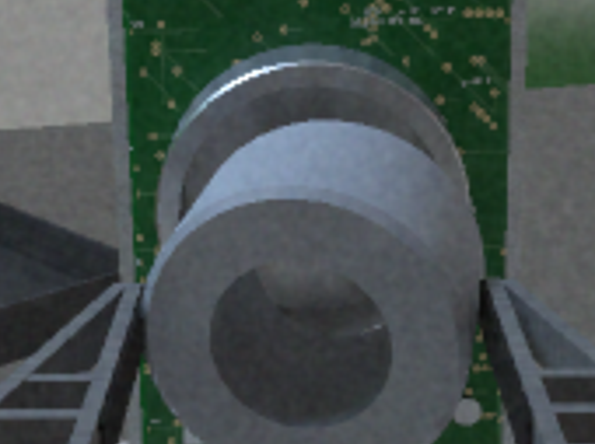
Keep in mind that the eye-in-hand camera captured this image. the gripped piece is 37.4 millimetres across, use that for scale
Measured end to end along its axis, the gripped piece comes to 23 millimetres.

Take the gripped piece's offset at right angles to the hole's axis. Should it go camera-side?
No.
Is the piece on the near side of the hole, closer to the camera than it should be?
Yes
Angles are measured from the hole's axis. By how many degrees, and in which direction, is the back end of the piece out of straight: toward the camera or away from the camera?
4°, away from the camera
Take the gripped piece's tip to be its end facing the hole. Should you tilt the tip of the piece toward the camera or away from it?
away
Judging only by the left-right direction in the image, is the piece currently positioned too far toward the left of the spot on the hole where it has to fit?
No
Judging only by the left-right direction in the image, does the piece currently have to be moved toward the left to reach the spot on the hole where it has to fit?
Yes
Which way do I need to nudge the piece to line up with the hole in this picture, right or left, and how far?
Left, 3 mm
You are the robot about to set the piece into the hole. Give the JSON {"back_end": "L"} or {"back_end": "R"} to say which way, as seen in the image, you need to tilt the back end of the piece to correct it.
{"back_end": "R"}
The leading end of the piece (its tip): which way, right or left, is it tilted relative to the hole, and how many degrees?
Right, 11°
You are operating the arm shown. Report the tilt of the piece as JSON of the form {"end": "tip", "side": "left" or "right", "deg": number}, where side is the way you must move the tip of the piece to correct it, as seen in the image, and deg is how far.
{"end": "tip", "side": "left", "deg": 11}
